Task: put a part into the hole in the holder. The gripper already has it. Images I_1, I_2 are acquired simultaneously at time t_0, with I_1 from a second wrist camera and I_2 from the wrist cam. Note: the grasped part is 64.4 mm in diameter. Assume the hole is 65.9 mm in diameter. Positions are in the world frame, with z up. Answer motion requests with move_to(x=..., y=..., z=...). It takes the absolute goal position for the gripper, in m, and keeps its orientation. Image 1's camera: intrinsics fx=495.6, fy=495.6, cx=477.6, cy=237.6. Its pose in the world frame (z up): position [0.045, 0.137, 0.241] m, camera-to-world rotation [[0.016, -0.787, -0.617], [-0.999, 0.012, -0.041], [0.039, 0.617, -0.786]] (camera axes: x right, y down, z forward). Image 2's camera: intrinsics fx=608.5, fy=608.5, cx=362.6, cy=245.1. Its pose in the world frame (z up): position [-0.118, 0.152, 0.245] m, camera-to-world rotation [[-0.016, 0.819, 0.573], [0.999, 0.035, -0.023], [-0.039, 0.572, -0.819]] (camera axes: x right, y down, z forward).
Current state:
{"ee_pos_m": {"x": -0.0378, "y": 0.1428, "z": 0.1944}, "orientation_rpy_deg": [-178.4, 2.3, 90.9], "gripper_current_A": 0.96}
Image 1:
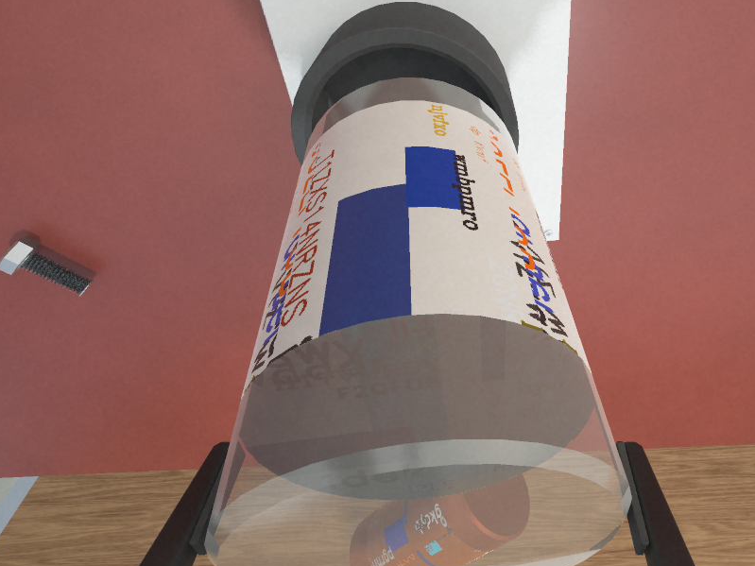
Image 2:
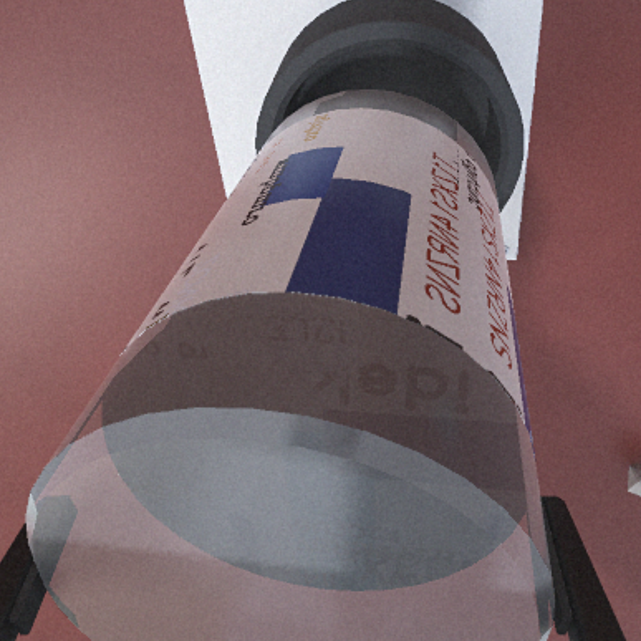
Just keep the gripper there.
move_to(x=-0.0378, y=0.1428, z=0.1944)

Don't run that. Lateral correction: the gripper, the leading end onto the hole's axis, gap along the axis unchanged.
move_to(x=-0.0401, y=0.1468, z=0.1944)
